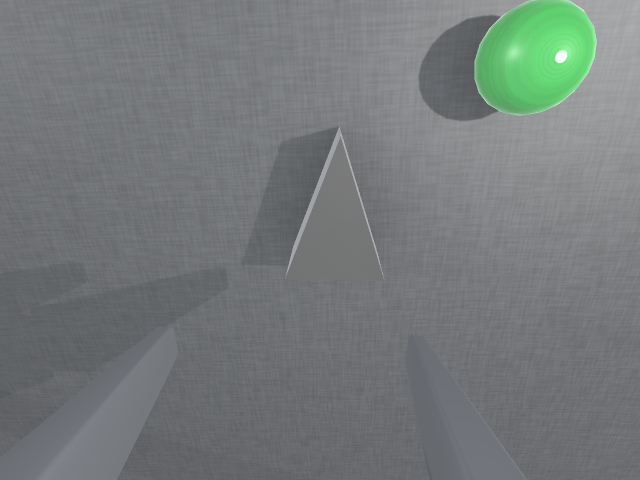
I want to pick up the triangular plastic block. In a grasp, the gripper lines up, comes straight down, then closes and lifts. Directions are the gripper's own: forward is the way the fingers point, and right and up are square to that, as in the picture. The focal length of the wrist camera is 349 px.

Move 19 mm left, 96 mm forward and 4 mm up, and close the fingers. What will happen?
A finger hits the triangular plastic block on the way in.
